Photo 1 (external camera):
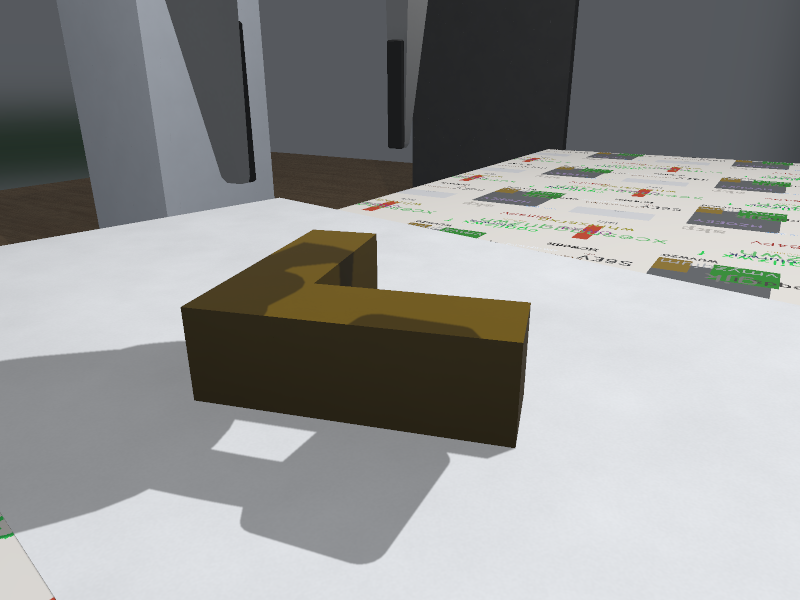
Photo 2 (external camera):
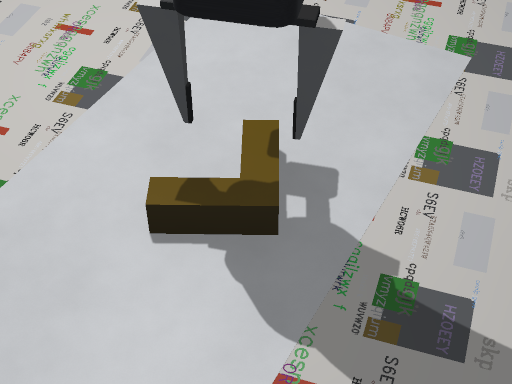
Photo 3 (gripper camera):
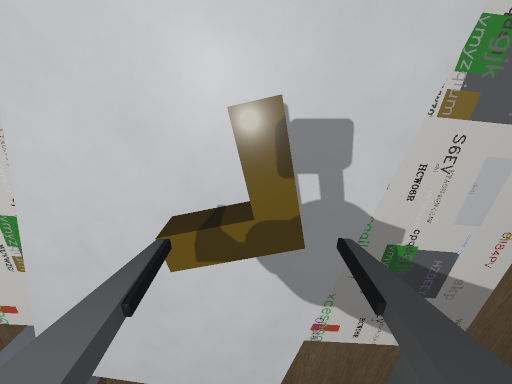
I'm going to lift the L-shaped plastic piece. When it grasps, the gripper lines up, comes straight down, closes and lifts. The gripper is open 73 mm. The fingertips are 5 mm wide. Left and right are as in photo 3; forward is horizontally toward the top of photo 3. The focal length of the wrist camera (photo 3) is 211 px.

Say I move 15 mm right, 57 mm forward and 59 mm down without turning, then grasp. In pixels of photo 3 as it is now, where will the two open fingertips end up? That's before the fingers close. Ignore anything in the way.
[218, 104] and [339, 105]

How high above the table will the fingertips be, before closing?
10 mm

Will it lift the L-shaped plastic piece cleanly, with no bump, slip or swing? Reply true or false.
true

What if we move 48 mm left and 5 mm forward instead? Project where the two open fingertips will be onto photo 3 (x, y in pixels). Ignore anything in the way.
[57, 234] and [227, 233]

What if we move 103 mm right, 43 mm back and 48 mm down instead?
[345, 251] and [444, 251]

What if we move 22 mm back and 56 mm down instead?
[204, 222] and [304, 222]

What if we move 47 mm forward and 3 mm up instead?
[148, 133] and [358, 133]

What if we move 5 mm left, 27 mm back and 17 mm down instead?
[181, 266] and [310, 265]

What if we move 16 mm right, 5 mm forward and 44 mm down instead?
[221, 194] and [337, 193]

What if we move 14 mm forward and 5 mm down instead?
[170, 208] and [337, 208]
